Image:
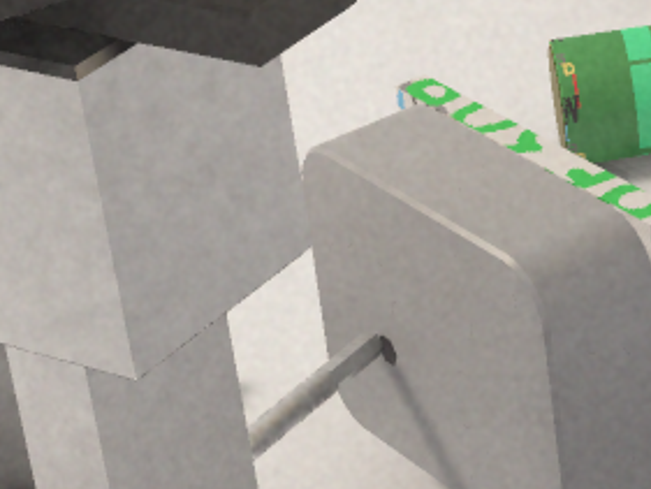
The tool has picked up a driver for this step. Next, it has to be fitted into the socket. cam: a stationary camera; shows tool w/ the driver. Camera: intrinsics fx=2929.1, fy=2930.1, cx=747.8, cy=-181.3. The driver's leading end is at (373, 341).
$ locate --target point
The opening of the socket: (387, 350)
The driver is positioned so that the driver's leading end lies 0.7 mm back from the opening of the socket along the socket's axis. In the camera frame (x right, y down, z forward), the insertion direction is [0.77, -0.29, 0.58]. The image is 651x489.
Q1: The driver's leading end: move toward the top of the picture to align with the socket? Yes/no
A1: No
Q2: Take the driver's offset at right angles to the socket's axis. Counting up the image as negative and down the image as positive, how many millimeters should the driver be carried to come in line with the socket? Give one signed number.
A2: +1.8 mm
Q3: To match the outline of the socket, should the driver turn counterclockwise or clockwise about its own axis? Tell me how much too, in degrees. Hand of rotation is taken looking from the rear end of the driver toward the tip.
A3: Can't tell exactly from this view: probably between 14.0° clockwise and 23.0° counterclockwise. A closer look or another angle would help.
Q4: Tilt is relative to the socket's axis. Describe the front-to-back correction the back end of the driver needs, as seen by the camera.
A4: Leaning away from the camera
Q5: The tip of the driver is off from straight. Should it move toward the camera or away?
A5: toward
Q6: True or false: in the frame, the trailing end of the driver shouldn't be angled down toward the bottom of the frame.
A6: True
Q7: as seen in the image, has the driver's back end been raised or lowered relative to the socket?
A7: it's been lowered.
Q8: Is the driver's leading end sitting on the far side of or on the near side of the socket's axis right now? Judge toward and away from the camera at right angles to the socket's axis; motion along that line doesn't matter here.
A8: Far side
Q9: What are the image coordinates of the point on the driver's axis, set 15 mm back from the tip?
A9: (302, 401)
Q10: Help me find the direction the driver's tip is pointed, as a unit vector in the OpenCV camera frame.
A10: [0.50, -0.36, 0.79]
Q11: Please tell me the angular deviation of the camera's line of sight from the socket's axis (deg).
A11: 65.2°
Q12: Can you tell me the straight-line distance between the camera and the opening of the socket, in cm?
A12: 39.0 cm
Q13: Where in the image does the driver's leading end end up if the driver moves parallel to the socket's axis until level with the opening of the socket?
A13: (378, 339)
